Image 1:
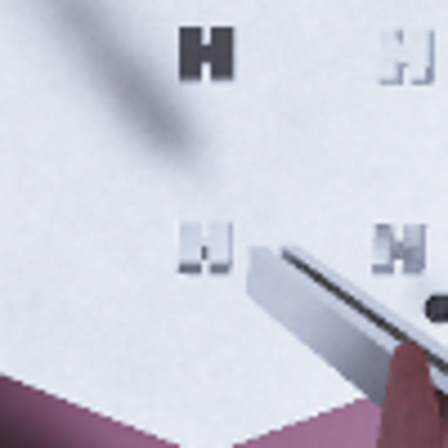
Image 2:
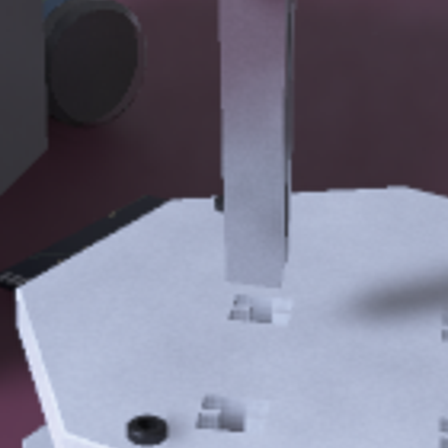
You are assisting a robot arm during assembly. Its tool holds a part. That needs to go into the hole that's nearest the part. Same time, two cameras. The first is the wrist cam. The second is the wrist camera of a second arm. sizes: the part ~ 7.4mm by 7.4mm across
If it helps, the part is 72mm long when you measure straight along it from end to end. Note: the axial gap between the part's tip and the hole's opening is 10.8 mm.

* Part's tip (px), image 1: [270, 269]
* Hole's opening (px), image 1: [204, 248]
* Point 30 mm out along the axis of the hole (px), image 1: [203, 313]
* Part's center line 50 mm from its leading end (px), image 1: [437, 395]
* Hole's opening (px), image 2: [261, 309]
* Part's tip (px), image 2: [258, 268]
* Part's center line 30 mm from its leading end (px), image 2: [258, 84]
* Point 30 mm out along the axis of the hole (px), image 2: [271, 106]
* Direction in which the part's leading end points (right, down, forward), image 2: [-0.05, 0.65, 0.76]
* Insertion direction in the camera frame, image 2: [-0.08, 0.86, 0.50]
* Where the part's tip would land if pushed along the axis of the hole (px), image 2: [254, 339]
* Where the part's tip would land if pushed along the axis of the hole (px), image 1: [267, 248]
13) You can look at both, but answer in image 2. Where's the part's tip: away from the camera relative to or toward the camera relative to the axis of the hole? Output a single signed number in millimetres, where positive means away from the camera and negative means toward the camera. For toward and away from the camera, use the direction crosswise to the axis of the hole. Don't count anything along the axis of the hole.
-9.6
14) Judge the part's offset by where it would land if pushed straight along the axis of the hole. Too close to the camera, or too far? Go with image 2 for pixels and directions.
Too close.
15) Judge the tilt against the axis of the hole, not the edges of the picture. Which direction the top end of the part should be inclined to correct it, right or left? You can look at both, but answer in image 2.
It should be inclined to the right.
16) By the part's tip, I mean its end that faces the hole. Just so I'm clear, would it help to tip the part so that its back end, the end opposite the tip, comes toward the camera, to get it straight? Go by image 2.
No
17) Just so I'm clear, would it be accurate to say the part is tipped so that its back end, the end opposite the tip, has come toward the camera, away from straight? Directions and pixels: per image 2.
Yes
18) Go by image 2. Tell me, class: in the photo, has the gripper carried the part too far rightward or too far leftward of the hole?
It has carried it too far leftward.
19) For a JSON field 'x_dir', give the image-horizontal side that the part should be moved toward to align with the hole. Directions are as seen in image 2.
right
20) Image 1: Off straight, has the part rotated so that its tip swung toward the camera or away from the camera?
Toward the camera
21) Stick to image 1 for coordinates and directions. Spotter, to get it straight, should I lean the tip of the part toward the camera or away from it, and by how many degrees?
Away from the camera, 2°
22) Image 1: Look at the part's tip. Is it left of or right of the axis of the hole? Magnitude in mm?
Right, 9.6 mm
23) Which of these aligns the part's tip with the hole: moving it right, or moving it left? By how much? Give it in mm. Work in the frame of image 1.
Left, 9.6 mm
